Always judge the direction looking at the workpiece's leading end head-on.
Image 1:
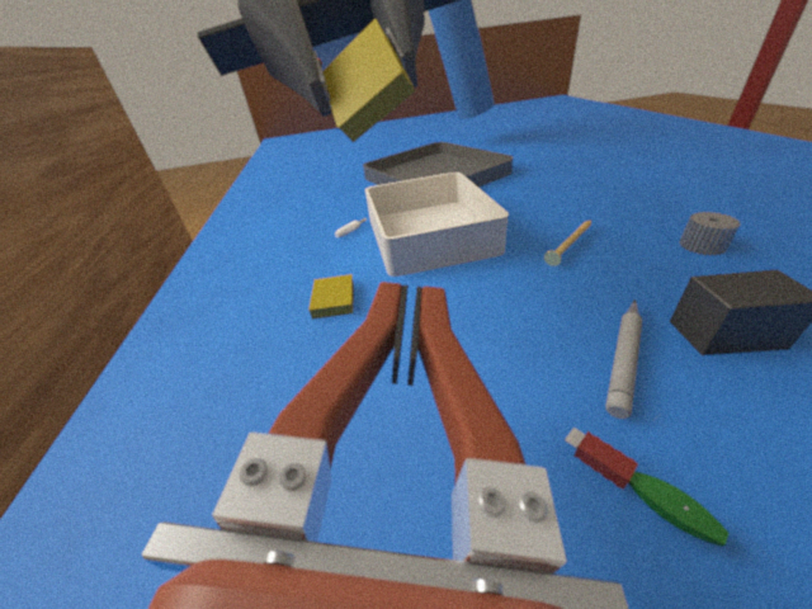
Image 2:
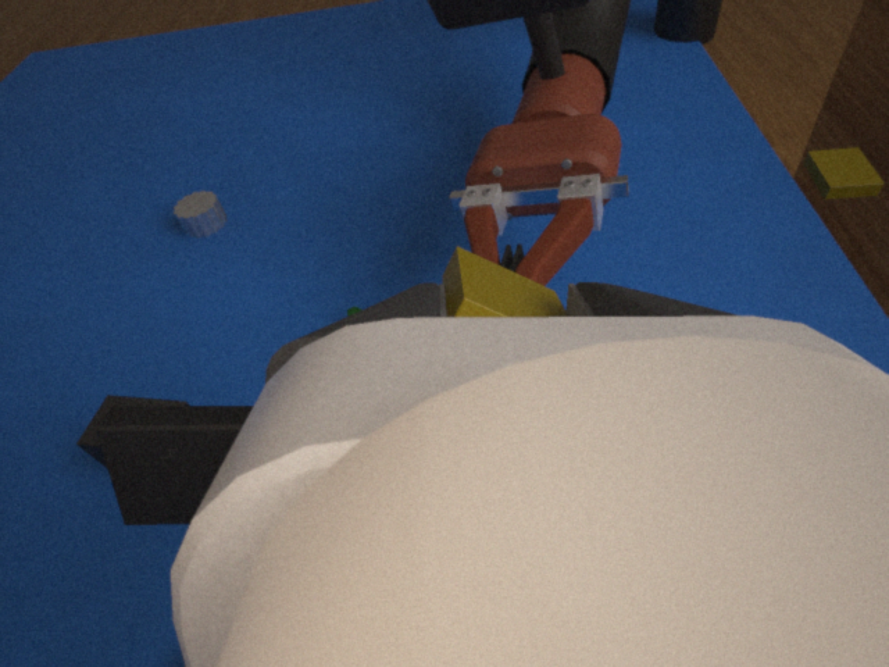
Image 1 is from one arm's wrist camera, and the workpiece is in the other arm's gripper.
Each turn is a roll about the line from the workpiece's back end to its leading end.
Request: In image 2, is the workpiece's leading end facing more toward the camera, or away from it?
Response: away
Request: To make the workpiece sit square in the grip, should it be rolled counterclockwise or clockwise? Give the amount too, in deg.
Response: clockwise, 25°
